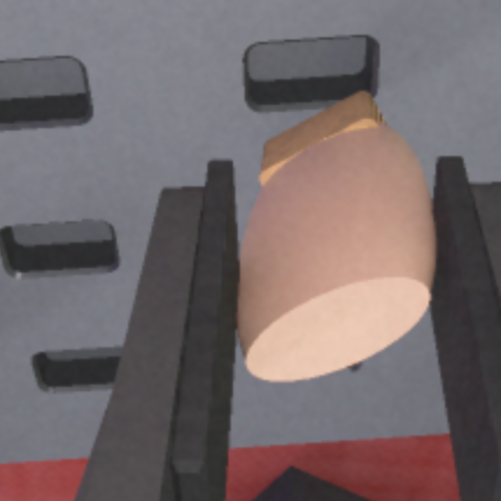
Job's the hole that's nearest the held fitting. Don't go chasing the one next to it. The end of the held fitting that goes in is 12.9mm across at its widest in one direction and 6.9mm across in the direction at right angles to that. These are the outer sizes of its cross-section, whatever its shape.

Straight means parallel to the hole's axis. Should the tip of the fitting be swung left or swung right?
It should be swung left.
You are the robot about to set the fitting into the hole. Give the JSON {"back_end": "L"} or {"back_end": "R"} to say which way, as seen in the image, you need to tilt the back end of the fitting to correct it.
{"back_end": "R"}
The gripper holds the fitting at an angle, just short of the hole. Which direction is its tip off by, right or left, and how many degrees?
Right, 3 degrees
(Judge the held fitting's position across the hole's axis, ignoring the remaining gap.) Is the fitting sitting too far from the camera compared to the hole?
Yes
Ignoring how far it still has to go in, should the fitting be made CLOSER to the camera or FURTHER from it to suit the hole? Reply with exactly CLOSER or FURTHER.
CLOSER
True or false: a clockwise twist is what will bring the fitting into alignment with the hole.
True
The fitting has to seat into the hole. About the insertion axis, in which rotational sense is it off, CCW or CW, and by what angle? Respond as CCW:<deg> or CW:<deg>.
CCW:28
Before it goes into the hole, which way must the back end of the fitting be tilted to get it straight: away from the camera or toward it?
The back end must be tilted 16° away from the camera.
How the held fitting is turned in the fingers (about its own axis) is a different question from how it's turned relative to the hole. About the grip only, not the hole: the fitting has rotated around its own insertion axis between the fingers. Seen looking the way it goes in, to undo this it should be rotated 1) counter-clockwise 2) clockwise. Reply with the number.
2
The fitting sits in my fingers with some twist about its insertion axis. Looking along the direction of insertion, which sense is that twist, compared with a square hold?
Counterclockwise
